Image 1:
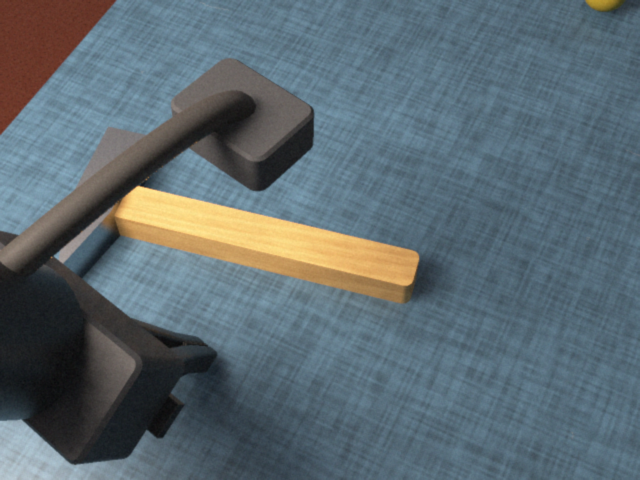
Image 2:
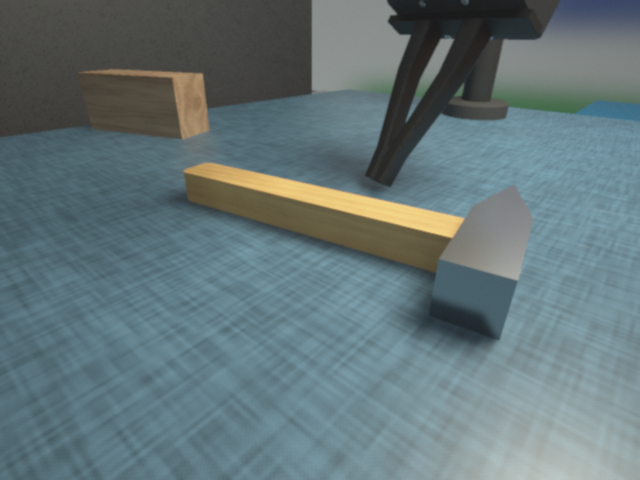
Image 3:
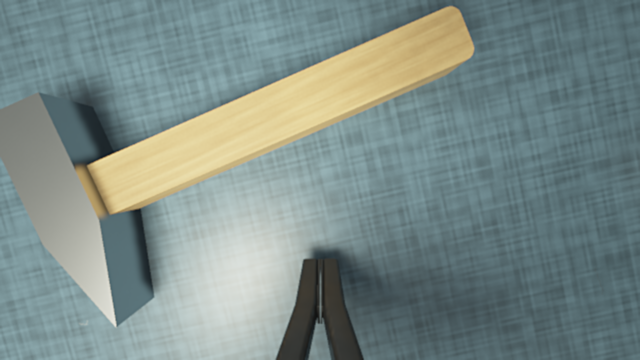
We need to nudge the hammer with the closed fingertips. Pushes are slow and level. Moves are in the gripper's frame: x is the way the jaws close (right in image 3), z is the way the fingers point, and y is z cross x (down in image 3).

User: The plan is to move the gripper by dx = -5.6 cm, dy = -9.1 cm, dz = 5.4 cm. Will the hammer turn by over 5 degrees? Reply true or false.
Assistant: true
